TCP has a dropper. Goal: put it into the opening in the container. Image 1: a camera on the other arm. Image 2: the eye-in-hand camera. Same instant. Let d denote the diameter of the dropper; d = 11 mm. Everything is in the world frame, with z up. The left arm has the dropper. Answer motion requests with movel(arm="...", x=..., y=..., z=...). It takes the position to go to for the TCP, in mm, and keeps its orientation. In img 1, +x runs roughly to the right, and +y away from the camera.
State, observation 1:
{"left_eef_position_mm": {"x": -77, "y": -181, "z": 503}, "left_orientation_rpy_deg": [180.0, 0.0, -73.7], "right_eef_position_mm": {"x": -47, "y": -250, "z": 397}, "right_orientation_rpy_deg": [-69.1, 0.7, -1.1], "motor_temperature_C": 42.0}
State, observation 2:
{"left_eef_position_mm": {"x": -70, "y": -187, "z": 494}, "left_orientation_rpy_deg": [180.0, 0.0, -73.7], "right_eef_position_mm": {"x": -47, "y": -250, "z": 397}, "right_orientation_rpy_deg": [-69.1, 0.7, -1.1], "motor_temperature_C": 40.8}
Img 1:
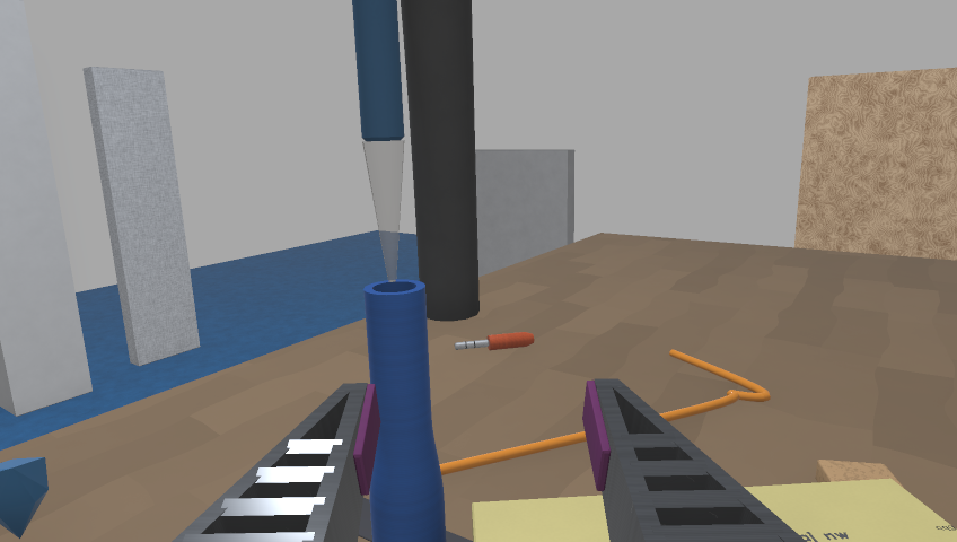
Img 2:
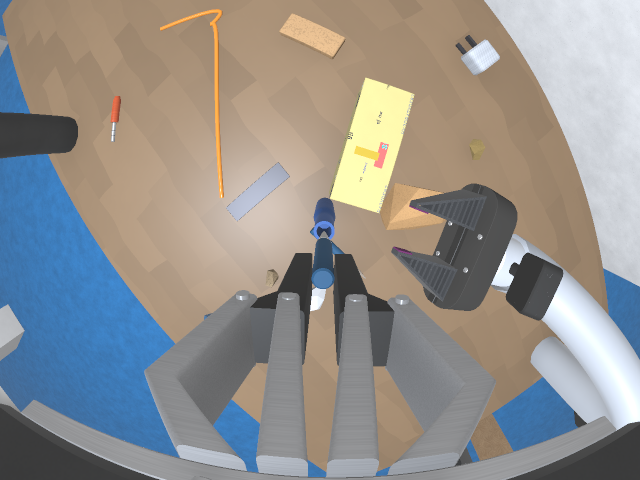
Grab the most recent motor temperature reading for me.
40.8 C

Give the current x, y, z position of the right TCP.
{"x": -47, "y": -250, "z": 397}

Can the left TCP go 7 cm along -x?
movel(arm="left", x=-140, y=-187, z=494)
